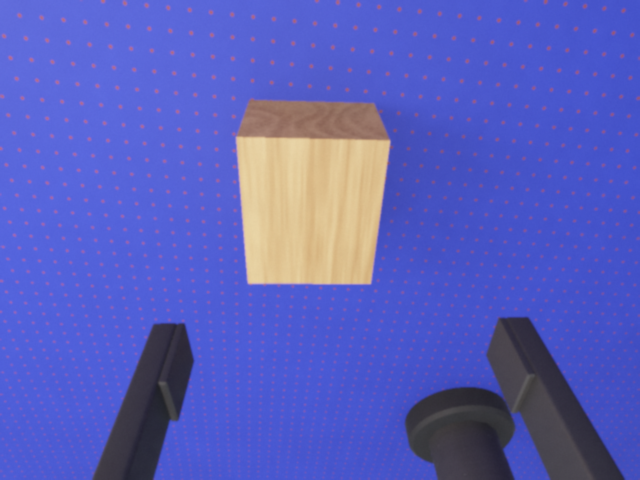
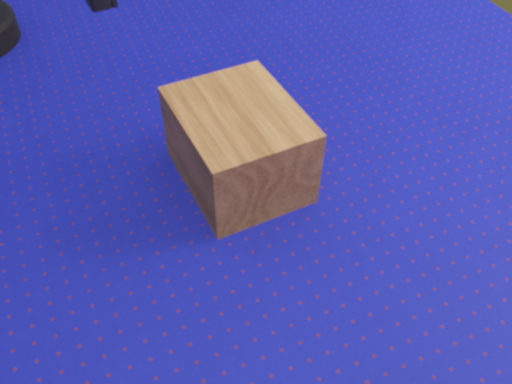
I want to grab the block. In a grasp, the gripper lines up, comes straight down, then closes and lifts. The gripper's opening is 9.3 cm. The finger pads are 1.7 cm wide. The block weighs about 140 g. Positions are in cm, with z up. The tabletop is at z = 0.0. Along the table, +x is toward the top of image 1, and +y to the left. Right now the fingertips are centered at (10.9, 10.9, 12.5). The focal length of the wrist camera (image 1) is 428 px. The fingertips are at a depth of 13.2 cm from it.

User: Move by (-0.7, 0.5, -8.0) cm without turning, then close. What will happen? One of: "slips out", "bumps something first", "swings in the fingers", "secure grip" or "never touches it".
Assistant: secure grip
